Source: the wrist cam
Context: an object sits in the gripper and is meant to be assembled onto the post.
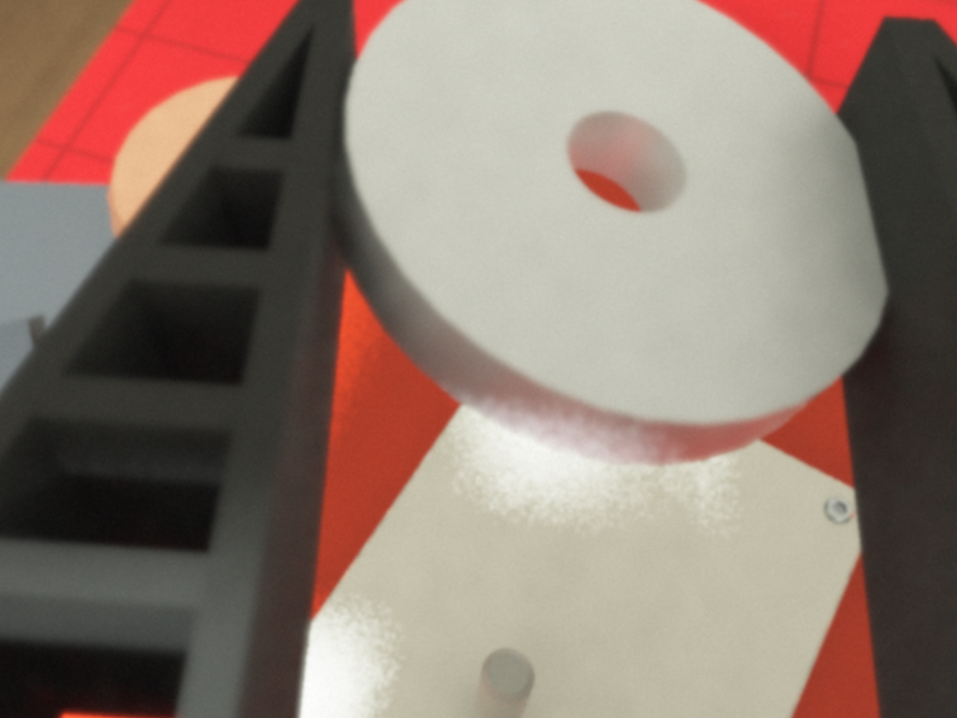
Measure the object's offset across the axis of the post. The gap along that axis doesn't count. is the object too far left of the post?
yes
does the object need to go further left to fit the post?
no
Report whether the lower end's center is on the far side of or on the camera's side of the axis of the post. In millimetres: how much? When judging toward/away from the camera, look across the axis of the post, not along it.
7 mm to the far side
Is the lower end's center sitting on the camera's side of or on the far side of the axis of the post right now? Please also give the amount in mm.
7 mm to the far side
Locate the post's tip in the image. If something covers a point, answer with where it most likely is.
(508, 673)
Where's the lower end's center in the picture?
(590, 216)
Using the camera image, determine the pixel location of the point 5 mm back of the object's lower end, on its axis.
(617, 174)
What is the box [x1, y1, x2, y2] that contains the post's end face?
[488, 653, 527, 693]
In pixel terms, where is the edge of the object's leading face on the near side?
(531, 443)
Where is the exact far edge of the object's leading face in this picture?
(633, 46)
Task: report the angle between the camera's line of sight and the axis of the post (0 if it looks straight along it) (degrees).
16
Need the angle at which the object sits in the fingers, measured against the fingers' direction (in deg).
91
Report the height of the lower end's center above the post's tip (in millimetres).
91
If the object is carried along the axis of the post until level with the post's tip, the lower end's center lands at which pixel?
(498, 617)
